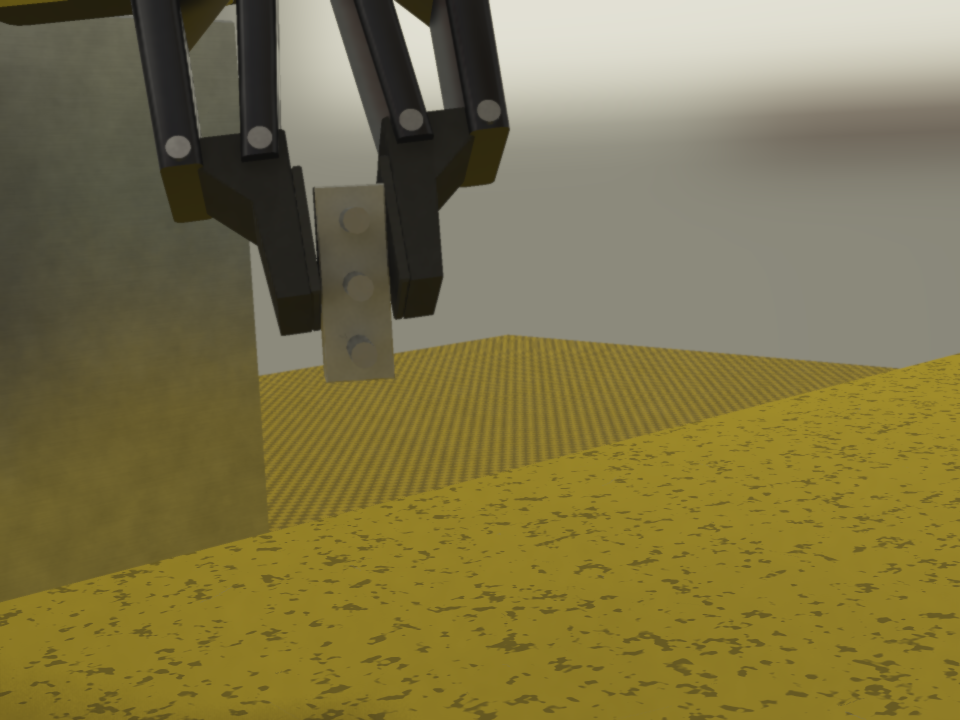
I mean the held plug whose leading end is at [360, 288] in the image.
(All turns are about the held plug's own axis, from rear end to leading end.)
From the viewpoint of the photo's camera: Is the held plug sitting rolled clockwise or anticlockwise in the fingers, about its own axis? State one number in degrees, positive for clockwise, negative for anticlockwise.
+4
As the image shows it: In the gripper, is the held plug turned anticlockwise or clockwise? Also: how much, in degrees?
clockwise, 4 degrees
